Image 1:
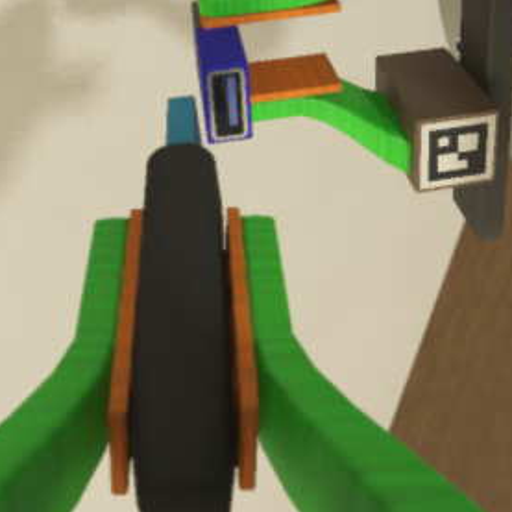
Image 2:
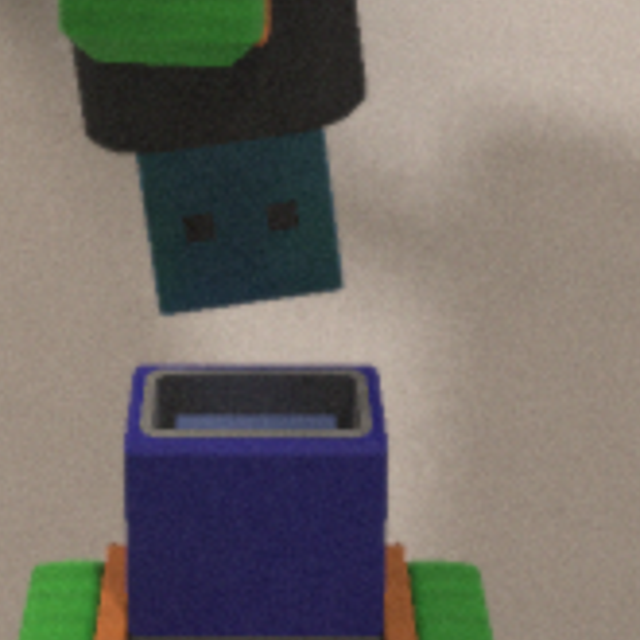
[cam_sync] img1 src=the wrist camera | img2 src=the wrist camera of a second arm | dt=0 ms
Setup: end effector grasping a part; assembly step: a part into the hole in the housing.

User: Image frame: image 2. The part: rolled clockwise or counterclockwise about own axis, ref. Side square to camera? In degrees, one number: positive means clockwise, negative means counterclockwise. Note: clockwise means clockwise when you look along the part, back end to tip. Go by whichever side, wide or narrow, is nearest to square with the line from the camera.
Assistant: 1

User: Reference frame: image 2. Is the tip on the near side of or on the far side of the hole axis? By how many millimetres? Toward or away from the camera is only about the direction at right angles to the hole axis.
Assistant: far side, 7.5 mm

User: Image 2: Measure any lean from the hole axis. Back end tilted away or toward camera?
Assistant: away

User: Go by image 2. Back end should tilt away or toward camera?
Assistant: toward

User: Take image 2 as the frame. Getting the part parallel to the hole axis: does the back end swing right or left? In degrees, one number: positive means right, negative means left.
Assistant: 7

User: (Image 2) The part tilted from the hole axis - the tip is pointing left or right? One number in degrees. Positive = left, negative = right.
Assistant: -7

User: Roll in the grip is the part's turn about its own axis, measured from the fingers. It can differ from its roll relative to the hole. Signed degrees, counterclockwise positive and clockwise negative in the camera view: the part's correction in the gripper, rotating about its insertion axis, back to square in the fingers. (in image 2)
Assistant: -8°

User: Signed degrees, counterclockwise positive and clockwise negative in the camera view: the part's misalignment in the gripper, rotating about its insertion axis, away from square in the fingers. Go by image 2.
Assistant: 8°

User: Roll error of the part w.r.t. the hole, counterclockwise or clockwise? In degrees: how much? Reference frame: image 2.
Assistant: counterclockwise, 3 degrees
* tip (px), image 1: (185, 123)
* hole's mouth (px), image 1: (227, 105)
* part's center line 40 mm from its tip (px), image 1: (184, 403)
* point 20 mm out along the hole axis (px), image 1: (246, 193)
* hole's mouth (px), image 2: (255, 402)
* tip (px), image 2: (251, 287)
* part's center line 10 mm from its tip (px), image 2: (231, 143)
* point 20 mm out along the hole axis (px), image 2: (255, 97)
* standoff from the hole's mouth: 2.9 mm
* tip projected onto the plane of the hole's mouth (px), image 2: (251, 327)
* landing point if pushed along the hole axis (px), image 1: (184, 112)

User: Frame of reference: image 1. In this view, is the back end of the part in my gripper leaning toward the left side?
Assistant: Yes

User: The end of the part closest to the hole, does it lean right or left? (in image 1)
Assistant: It leans right.
